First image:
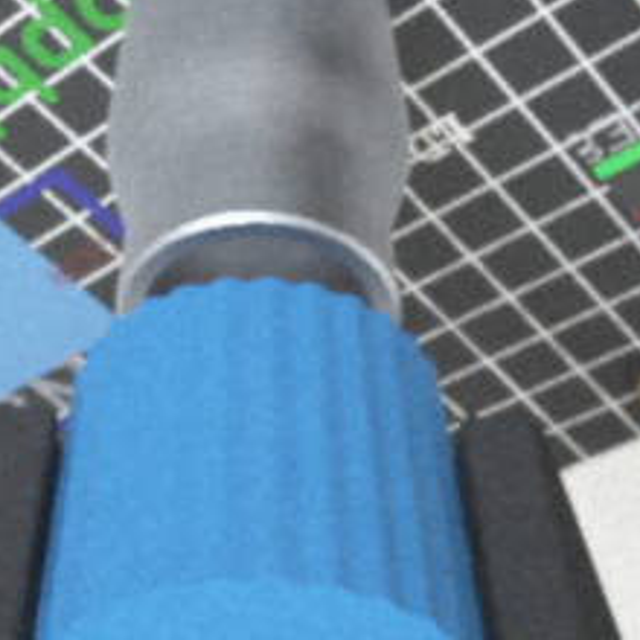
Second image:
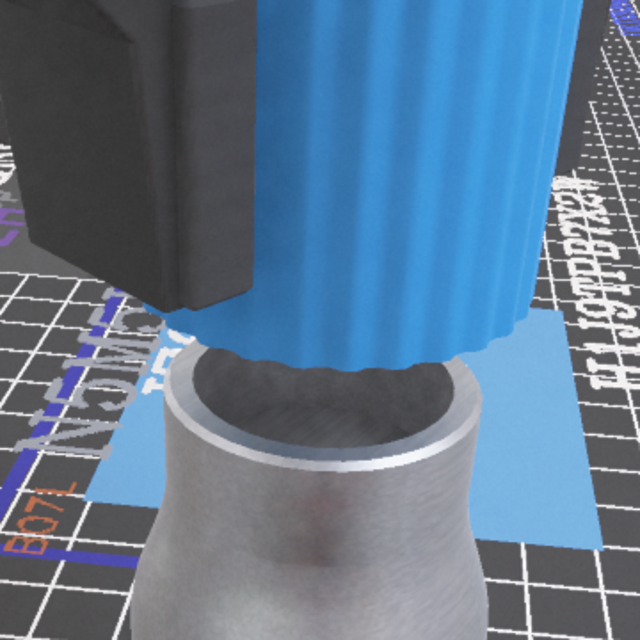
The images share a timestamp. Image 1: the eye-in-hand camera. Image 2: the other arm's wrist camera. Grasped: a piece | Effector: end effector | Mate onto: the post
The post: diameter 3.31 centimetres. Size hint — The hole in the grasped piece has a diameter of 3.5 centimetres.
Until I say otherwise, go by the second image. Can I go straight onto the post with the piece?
Yes. It's lined up and straight, so slide it straight on.
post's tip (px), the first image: (257, 322)
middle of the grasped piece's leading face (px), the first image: (255, 407)
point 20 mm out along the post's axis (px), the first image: (257, 482)
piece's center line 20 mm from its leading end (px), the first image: (257, 598)
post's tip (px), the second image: (324, 378)
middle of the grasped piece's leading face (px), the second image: (332, 274)
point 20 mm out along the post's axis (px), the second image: (335, 189)
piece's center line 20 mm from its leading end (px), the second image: (344, 60)
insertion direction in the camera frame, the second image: [-0.06, 0.81, 0.59]
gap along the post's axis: 11.5 mm
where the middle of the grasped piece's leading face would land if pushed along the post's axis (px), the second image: (326, 378)
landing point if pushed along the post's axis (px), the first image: (255, 321)
